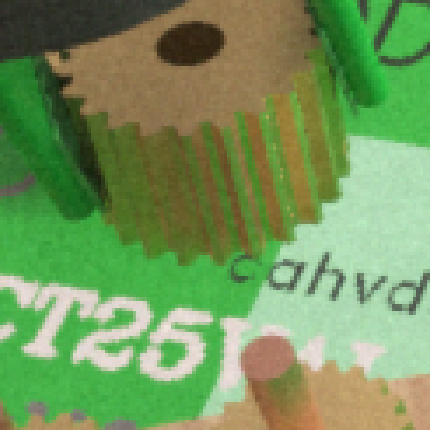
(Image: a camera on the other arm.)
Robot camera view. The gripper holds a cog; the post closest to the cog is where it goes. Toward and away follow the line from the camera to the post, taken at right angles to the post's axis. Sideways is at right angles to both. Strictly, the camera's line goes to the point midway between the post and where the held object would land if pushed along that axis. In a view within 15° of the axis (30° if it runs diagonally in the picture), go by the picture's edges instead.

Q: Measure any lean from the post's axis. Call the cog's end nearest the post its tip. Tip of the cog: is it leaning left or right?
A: Left.
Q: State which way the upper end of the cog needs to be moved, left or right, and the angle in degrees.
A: Left, 6 degrees
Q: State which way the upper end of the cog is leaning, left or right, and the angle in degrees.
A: Right, 6 degrees
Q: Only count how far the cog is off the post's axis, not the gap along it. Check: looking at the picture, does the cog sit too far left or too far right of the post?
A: Too far right
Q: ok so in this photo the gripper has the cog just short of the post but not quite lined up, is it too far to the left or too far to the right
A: too far to the right
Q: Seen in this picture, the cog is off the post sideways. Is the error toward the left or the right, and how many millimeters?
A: Toward the right, 4.3 mm
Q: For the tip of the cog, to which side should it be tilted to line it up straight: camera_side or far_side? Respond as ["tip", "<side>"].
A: ["tip", "far_side"]
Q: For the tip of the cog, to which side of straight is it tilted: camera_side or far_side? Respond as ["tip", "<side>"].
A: ["tip", "camera_side"]
